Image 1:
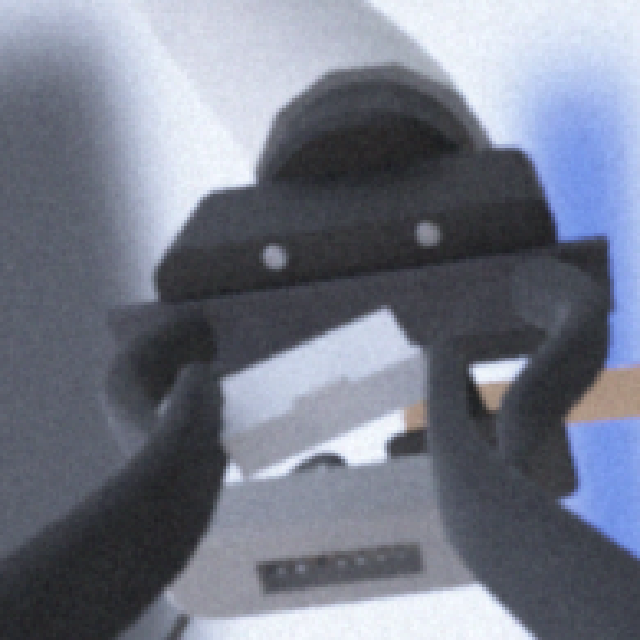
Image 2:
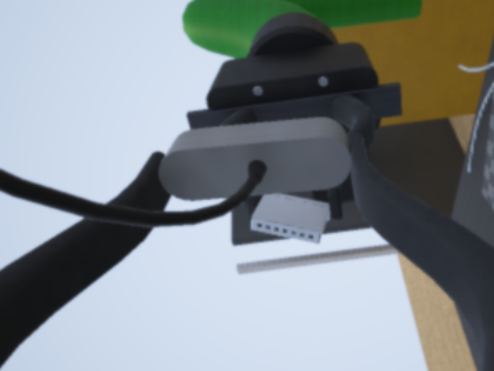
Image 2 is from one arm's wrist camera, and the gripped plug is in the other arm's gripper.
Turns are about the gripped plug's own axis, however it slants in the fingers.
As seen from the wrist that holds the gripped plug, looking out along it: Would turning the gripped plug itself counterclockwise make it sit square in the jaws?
no
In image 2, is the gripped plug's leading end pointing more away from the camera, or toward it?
toward
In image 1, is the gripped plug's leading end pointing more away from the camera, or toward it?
away
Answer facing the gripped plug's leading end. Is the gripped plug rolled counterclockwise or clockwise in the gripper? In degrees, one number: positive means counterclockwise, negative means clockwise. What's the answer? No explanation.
-13
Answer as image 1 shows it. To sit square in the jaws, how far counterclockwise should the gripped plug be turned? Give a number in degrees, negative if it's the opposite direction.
-13
